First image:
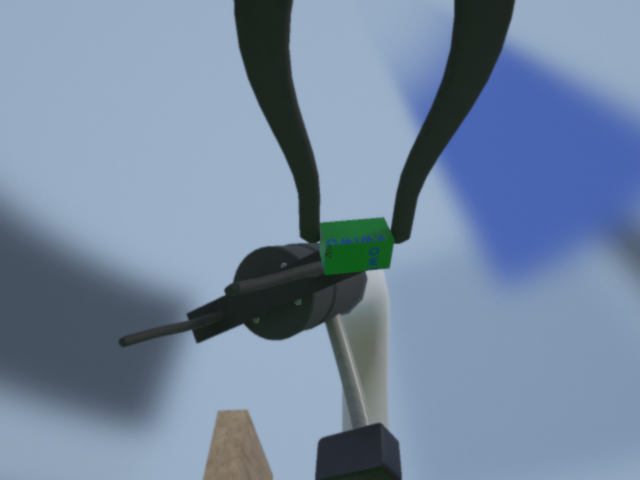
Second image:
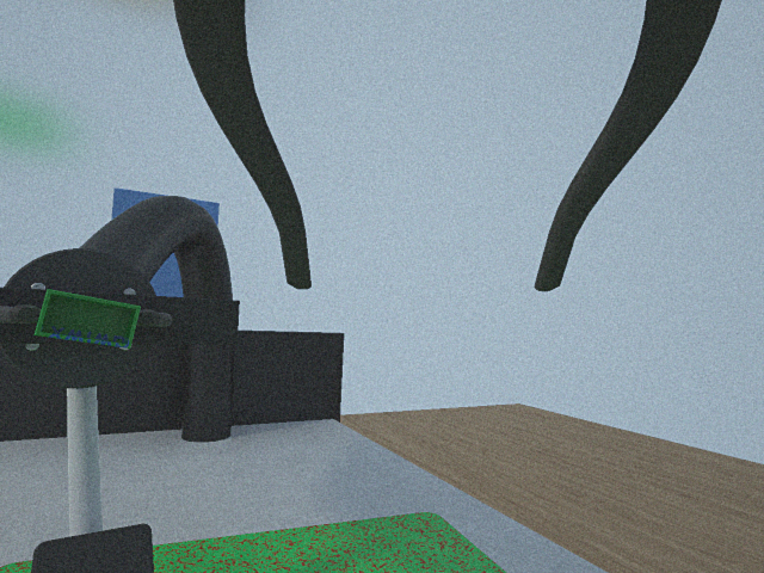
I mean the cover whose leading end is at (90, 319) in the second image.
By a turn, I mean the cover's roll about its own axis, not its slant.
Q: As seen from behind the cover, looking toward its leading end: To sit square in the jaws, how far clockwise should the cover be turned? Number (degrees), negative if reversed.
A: 9
